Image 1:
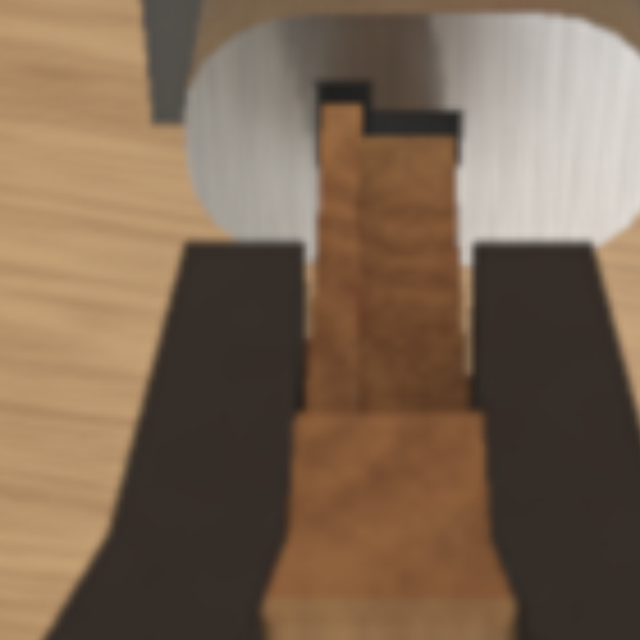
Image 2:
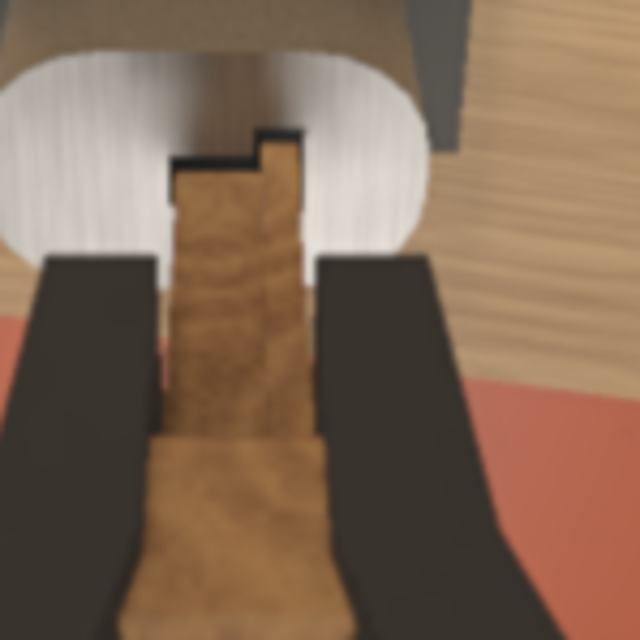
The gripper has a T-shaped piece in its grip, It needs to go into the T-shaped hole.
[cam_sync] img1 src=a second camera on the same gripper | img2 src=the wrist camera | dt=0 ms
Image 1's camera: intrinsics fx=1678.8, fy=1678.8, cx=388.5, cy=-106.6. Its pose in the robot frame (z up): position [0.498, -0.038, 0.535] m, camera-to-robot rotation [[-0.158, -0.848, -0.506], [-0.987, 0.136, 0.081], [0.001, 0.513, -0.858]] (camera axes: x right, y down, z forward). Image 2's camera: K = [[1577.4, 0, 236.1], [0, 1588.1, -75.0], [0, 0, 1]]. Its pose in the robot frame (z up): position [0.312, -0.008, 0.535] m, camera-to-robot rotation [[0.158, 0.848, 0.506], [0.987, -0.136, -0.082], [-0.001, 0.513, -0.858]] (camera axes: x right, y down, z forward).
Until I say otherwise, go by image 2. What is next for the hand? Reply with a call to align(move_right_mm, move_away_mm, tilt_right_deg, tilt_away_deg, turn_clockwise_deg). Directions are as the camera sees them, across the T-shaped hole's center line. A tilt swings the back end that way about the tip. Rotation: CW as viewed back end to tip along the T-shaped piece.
align(0.0, 0.4, 0, 0, 0)
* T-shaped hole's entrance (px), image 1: (389, 138)
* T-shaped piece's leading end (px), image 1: (389, 154)
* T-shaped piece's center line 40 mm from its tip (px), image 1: (389, 548)
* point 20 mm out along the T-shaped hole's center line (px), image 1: (389, 304)
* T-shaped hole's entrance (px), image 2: (236, 182)
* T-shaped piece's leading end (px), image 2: (236, 190)
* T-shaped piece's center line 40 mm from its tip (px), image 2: (236, 564)
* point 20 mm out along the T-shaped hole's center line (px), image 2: (236, 341)
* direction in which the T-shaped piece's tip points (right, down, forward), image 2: [0.00, -0.51, 0.86]
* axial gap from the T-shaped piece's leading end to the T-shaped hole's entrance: 1.6 mm
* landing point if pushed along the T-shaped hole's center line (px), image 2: (236, 178)
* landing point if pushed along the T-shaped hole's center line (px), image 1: (388, 142)
